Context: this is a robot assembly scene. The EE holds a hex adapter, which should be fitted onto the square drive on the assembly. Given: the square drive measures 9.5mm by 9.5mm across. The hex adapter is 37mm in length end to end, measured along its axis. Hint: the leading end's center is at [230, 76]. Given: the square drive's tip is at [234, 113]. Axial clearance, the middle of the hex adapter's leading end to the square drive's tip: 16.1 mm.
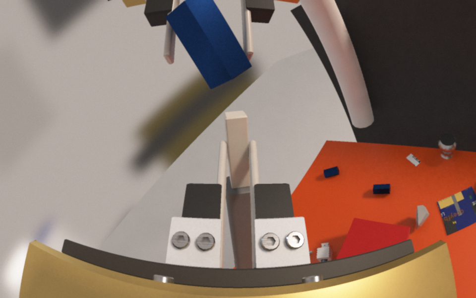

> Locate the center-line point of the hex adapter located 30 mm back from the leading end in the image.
[196, 19]
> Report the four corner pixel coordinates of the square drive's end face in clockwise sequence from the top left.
[225, 112], [242, 110], [245, 115], [226, 117]
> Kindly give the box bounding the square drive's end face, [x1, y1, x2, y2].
[225, 110, 245, 117]
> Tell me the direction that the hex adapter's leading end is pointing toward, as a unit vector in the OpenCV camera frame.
[0.48, 0.75, 0.45]
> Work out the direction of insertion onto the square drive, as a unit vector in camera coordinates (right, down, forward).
[0.06, 0.89, 0.44]
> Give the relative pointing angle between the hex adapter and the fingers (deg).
39°
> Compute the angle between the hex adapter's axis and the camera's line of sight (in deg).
82°
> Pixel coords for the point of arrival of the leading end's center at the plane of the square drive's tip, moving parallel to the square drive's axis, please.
[232, 110]
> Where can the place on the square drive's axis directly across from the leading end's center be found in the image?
[232, 77]
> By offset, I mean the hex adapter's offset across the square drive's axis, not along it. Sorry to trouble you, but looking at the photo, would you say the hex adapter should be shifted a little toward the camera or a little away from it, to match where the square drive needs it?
toward
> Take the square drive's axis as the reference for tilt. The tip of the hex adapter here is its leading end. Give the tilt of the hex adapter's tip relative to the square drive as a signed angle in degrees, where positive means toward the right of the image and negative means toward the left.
+25°
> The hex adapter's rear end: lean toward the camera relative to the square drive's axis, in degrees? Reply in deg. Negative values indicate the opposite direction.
+4
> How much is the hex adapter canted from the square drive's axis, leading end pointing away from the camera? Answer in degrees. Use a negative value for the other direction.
+4
